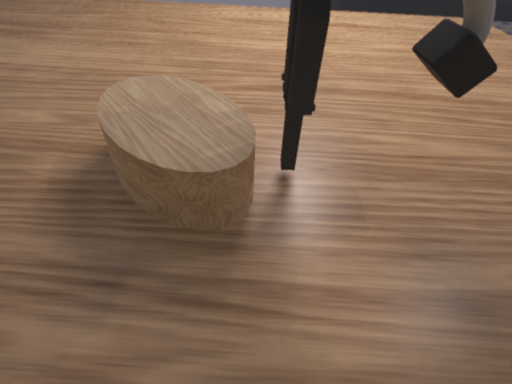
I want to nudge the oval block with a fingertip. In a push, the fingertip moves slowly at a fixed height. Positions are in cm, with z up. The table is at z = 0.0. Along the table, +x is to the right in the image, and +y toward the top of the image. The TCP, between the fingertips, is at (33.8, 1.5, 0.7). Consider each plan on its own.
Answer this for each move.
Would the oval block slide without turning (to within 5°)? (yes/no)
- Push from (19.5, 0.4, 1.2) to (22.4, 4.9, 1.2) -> no
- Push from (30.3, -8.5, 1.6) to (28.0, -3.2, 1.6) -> yes
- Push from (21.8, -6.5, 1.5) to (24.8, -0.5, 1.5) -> yes
